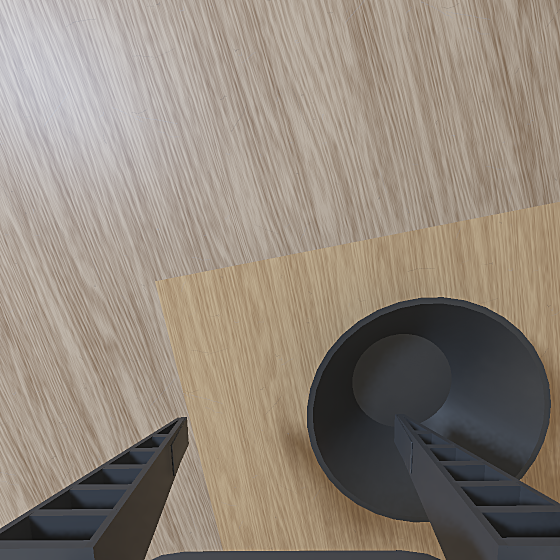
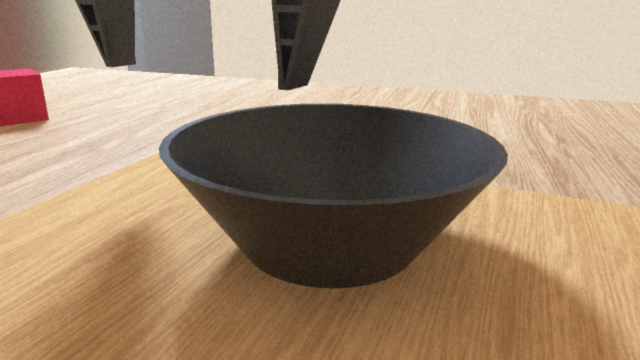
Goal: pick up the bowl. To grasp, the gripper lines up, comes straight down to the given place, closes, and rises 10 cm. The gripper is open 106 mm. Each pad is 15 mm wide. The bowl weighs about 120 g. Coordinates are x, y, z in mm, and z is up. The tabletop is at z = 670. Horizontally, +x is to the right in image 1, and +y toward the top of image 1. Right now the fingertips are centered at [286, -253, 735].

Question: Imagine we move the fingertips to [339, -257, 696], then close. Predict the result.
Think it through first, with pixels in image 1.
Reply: Open fingertips: [289, 400] and [459, 398]
Their height above the table: 26 mm
Way in: clear.
The fingers overlap it by 22 mm from their tips.
Width at the pads: 20 mm
Once gripped, the pads press on it about 20° from head-on.
Weight: about 120 g
Center of mass: [410, 392], 60 mm horizontally from the middle of where it's gripped
That's more twist than the pads can resist.
Answer: It swings in the fingers, since they grip too far from its center of mass.
